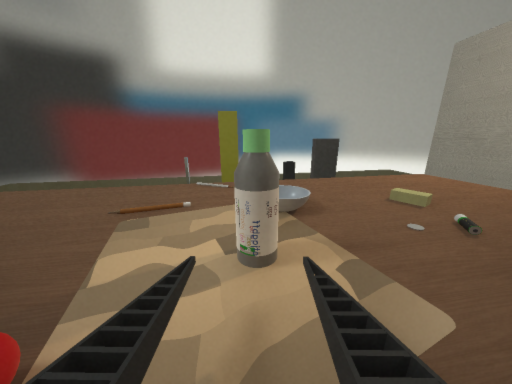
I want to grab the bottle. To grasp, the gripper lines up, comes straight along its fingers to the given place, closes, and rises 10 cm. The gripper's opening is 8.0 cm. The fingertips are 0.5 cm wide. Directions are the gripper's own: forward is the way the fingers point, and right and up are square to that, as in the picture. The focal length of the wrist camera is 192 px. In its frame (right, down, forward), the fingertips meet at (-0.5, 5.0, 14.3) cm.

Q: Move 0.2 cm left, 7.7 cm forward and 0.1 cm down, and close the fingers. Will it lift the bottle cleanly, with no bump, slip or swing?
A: Yes

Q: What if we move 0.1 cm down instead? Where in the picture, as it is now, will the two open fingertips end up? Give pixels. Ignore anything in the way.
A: (195, 259) and (302, 260)

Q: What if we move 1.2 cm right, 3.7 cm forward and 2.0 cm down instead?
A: (222, 253) and (305, 253)

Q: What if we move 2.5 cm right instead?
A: (228, 259) and (337, 259)

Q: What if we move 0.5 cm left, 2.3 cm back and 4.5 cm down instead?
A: (184, 336) and (299, 337)

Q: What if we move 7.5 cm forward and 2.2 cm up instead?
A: (215, 199) and (289, 199)

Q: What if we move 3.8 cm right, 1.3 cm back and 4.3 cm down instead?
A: (246, 320) and (355, 321)

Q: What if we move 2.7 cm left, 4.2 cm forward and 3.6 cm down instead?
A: (185, 264) and (264, 264)

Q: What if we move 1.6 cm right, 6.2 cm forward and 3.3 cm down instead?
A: (230, 250) and (303, 251)
